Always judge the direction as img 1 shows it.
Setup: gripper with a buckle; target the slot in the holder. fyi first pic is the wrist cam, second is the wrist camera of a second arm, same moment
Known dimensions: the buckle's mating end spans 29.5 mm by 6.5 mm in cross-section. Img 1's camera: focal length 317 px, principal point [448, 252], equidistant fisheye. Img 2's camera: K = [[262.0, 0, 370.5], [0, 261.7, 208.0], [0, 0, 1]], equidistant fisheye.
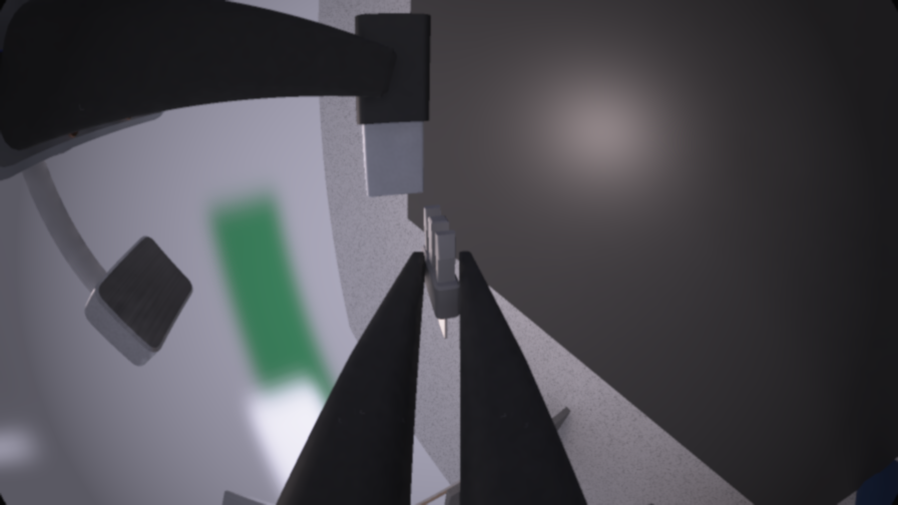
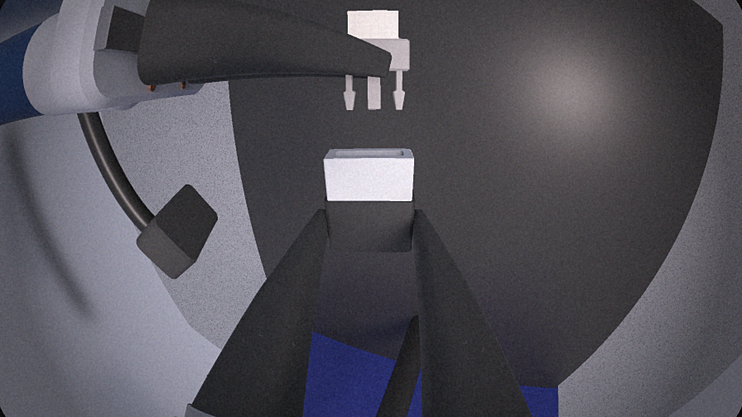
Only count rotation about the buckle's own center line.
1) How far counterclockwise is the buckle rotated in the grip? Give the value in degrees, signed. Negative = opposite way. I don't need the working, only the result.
+15
